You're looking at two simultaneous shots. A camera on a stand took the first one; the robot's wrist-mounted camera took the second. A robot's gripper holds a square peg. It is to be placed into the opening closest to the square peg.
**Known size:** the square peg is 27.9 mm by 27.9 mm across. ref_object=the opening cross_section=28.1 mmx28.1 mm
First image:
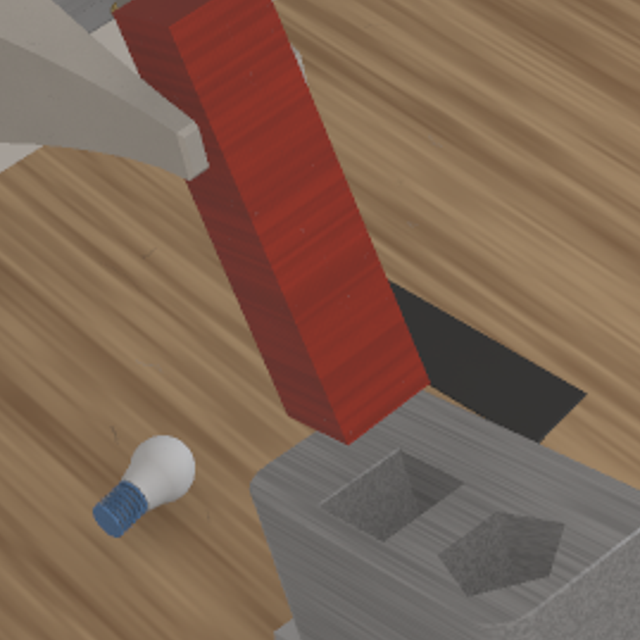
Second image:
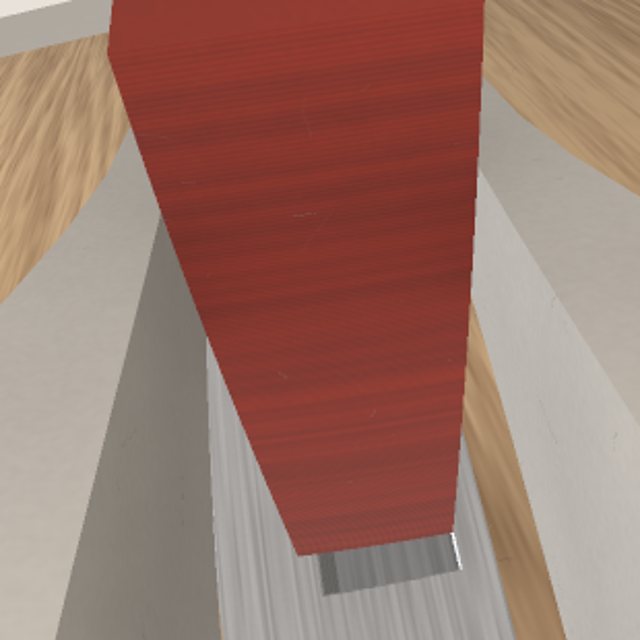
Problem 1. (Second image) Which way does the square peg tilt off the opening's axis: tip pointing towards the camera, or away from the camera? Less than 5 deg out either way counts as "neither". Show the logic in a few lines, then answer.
Tip at [364, 476]
50 mm back along its center line: [343, 348]
If it were straight, that would be at [318, 338]
The difference has a component of 16.5 px towards the camera
At about 5.88 px/mm, that's 16.5 / 5.88 = 2.8 mm
Its back end leans asin(2.8 / 50) = 3° that way, so its tip points away from the camera
=> neither

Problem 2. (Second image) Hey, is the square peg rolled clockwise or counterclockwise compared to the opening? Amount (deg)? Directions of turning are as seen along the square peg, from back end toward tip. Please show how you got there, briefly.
Across its tip, its midline runs from [289, 487] to [438, 464]
Matched to the opening, that would run from [289, 488] to [438, 463]
So it's rolled about 1° clockwise
=> Clockwise, 1 deg

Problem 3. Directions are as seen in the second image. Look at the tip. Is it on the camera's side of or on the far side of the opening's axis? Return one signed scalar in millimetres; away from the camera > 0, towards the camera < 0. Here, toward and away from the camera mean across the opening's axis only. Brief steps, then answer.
The second image: tip at [364, 476], opening at [380, 522]
The first image: tip at [358, 400], opening at [391, 493]
Let g be the gap along the axis, d the offset away from the second image's camera, and s the offset to the right in the second image
s ≈ -0.1 mm
In the second image it looks 9.2 mm out along the axis: 0.37 g + 0.93 d = 9.2
In the first image it looks 24.5 mm out along the axis: 0.84 g - 0.44 d - 0.32 s = 24.5
Solving: g = 28.4 mm, d = -1.4 mm
=> -1.4
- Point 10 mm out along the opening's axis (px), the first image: [380, 461]
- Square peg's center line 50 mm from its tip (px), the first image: [289, 236]
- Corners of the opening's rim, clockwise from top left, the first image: [318, 504], [398, 448], [465, 481], [383, 540]
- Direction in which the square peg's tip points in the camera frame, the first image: [0.36, 0.89, 0.28]
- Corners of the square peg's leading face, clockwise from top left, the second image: [282, 422], [425, 400], [452, 532], [297, 556]
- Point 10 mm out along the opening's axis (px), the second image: [374, 505]
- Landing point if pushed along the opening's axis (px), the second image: [381, 527]
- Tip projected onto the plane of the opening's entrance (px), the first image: [388, 491]

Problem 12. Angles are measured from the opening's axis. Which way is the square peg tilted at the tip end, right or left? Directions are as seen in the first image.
Right

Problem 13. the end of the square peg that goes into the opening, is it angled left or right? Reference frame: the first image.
right
